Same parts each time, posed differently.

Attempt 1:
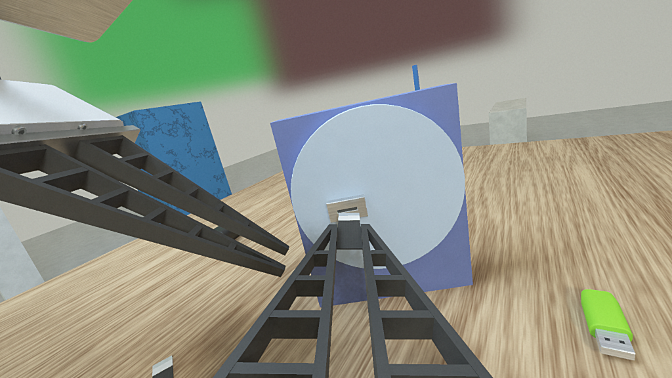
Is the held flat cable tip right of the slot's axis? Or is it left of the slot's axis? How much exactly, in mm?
Right, 1.0 mm
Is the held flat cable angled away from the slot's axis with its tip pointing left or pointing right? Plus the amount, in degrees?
0°
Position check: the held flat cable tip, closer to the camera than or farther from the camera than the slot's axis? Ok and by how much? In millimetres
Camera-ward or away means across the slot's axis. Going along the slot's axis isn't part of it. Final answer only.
Closer, 2.3 mm
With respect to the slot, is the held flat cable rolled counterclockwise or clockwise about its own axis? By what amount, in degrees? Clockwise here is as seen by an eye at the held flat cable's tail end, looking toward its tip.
Clockwise, 10°
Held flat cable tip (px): (348, 213)
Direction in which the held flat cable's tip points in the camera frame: [0.03, -0.30, 0.95]

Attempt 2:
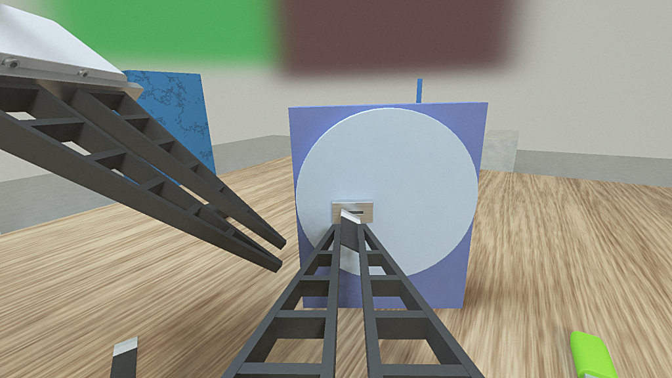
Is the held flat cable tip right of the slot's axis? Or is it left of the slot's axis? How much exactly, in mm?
Left, 1.3 mm
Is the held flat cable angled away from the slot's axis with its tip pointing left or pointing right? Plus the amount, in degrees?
0°
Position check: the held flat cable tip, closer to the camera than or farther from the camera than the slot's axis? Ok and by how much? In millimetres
Closer, 0.6 mm
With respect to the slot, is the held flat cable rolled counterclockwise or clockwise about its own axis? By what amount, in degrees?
Clockwise, 29°
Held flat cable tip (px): (350, 213)
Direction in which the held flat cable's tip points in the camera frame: [0.03, -0.30, 0.95]

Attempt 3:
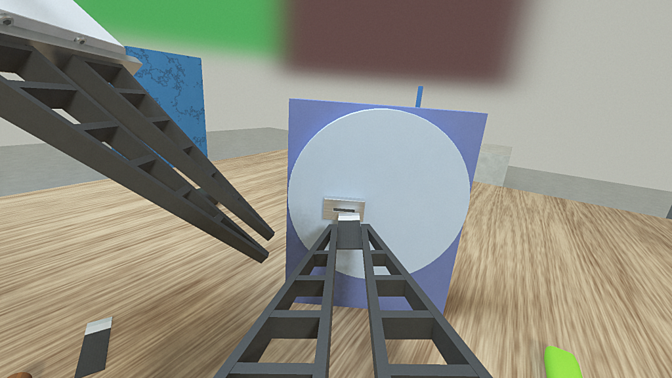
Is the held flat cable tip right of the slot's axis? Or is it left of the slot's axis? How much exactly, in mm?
Right, 3.0 mm
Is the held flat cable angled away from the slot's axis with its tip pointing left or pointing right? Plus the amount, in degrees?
0°
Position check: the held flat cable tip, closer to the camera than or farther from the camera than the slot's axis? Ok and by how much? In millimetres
Farther, 1.1 mm
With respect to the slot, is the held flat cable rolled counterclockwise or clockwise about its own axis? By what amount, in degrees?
Counterclockwise, 6°
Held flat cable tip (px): (348, 213)
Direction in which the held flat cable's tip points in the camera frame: [0.03, -0.30, 0.95]

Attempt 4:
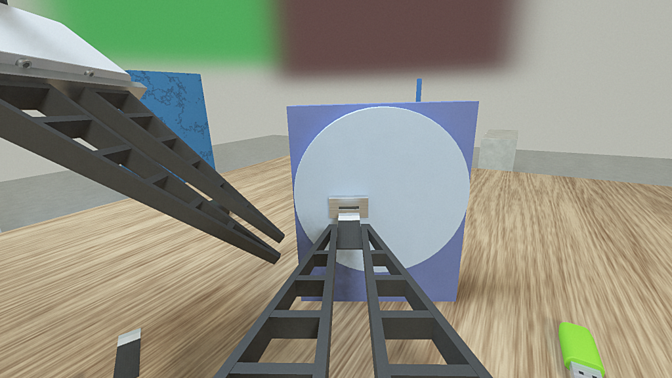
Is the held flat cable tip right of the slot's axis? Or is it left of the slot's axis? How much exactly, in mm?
0.0 mm
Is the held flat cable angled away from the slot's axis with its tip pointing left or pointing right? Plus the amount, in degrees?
0°
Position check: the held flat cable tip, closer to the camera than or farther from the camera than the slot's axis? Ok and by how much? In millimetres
0.0 mm
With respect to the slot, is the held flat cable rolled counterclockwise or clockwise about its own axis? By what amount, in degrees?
0°
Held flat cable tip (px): (348, 213)
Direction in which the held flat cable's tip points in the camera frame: [0.03, -0.30, 0.95]

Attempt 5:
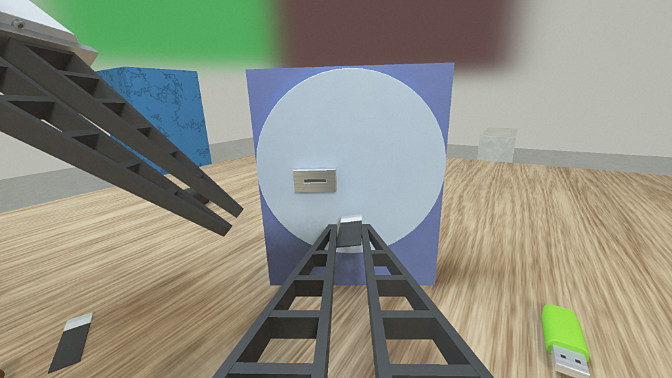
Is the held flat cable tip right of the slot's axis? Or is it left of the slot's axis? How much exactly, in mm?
Right, 24.2 mm
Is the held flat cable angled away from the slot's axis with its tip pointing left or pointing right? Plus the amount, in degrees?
Right, 4°
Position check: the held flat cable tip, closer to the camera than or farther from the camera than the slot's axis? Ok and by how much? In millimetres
Farther, 18.5 mm
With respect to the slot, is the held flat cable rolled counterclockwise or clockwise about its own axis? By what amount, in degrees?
Counterclockwise, 7°
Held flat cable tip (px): (351, 216)
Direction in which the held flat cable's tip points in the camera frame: [0.09, -0.23, 0.97]

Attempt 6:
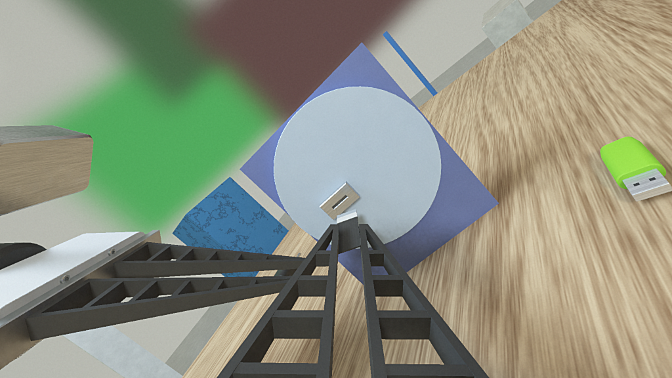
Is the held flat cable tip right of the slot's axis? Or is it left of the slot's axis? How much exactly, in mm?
Right, 4.8 mm
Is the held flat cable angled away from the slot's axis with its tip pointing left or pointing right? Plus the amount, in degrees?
Left, 2°
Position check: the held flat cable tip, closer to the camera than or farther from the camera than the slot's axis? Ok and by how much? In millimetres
Closer, 1.2 mm
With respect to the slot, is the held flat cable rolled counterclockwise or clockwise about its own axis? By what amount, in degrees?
Clockwise, 22°
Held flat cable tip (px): (346, 213)
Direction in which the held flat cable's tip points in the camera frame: [0.01, -0.32, 0.95]

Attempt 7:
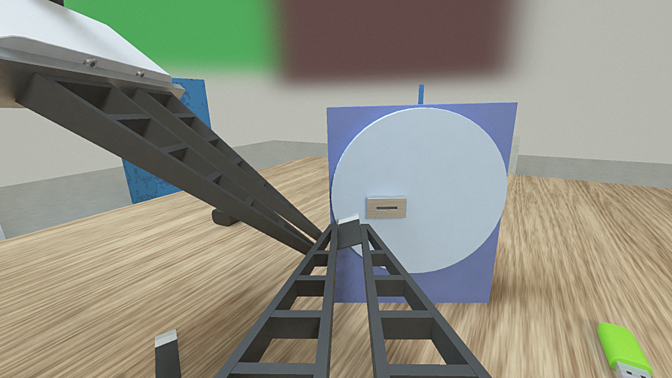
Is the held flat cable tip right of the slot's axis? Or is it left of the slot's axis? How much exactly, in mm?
Left, 23.7 mm
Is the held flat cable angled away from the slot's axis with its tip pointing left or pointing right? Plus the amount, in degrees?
Left, 1°
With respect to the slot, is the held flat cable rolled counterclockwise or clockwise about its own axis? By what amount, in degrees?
Counterclockwise, 16°
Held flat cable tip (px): (348, 216)
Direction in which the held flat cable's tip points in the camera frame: [0.03, -0.24, 0.97]

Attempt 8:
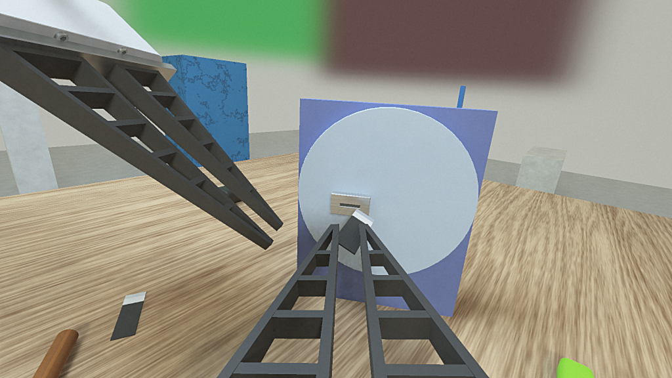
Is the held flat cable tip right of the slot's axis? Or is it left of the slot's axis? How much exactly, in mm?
Right, 10.4 mm
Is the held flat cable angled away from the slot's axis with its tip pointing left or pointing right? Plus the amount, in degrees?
Right, 9°
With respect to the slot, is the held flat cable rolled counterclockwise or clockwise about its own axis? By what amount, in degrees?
Clockwise, 25°
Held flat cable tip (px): (365, 214)
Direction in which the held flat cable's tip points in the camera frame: [0.33, -0.27, 0.90]
